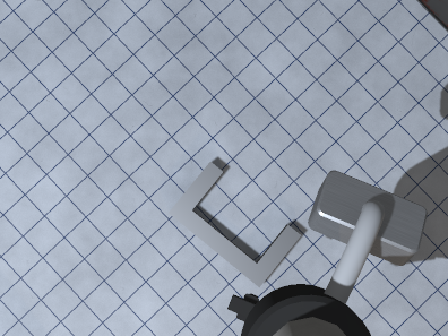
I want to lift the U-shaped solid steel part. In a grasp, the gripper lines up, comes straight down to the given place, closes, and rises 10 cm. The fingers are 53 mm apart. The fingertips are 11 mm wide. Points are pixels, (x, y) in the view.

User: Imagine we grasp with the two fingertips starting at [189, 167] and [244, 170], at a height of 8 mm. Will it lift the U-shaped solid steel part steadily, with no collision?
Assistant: No
